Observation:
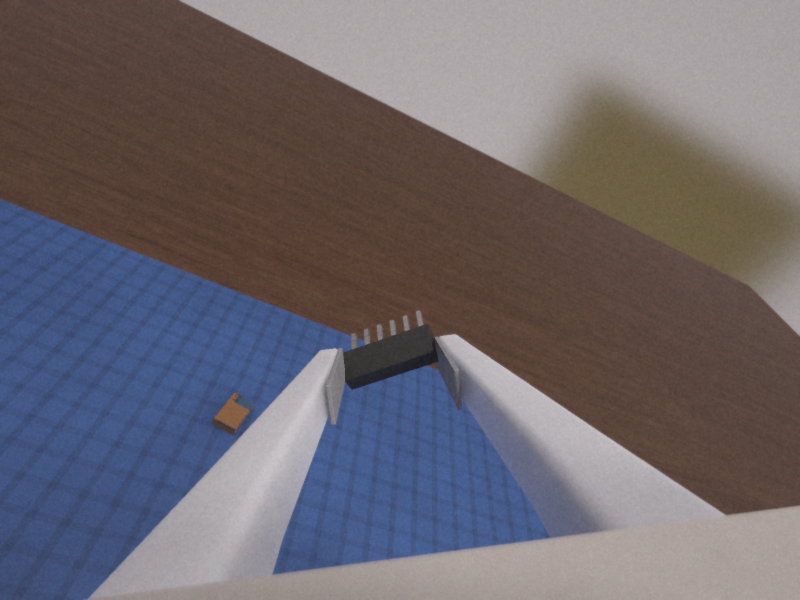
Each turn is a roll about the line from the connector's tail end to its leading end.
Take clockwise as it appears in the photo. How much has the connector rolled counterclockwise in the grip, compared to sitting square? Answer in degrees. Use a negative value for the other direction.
18
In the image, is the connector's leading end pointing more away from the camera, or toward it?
away
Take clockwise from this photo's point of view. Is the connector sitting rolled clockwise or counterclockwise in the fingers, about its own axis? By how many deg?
18° counterclockwise
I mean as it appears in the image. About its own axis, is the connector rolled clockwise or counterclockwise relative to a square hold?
counterclockwise
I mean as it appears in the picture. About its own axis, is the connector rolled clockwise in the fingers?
no
